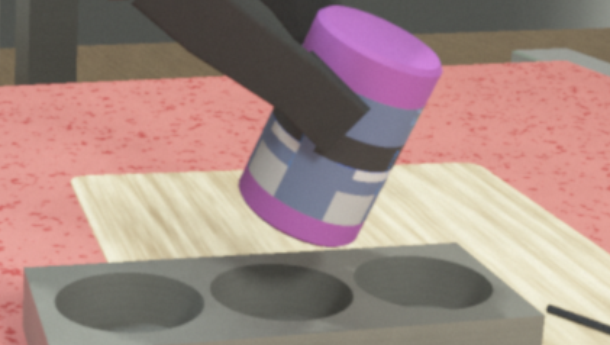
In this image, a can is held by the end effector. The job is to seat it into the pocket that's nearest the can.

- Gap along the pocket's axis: 28 mm
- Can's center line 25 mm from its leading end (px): (323, 156)
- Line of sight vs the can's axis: 66.2 degrees
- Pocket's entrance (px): (281, 290)
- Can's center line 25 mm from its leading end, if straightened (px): (300, 147)
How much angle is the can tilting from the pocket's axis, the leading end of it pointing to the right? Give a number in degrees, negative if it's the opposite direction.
-20.6
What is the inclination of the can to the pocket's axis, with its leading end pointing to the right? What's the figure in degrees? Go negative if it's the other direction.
-20.6
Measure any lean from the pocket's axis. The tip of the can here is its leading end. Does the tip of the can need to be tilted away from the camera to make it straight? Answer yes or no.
no
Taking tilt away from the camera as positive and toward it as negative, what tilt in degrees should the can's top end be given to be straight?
+6.4°
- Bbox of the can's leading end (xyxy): [241, 177, 350, 247]
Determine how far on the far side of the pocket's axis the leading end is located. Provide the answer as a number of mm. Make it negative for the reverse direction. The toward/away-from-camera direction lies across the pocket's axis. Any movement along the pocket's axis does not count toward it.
9
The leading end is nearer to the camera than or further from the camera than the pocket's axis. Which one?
Further
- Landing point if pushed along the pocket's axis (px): (291, 282)
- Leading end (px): (295, 211)
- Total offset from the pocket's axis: 9 mm
